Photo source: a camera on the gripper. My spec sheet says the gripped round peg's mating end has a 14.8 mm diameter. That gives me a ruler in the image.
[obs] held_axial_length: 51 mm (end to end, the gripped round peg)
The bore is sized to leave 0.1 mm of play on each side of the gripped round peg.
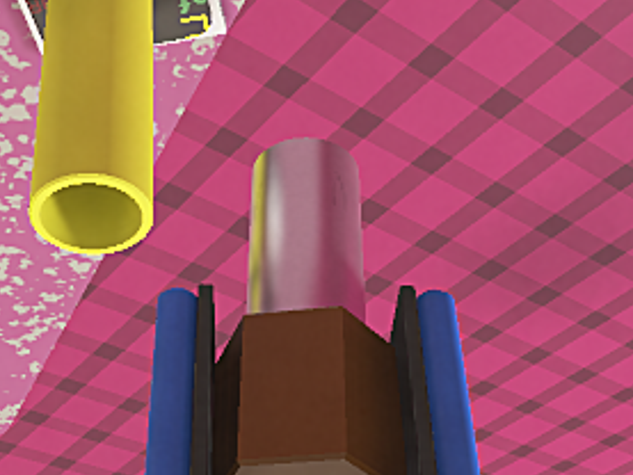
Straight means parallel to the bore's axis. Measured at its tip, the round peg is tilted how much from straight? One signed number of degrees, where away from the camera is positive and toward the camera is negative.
+2°
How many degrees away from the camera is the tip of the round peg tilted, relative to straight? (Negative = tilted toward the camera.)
2°
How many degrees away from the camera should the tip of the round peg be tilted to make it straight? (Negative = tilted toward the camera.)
-2°
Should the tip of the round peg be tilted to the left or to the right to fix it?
The tip should be tilted to the left.
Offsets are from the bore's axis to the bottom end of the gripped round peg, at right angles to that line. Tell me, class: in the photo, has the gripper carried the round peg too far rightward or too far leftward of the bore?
It has carried it too far rightward.
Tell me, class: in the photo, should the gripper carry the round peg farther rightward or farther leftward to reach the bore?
It should carry it farther leftward.
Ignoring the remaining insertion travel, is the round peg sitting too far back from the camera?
No.
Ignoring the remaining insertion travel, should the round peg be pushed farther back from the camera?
Yes.
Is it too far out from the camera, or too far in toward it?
Too far in toward the camera, 10 mm.
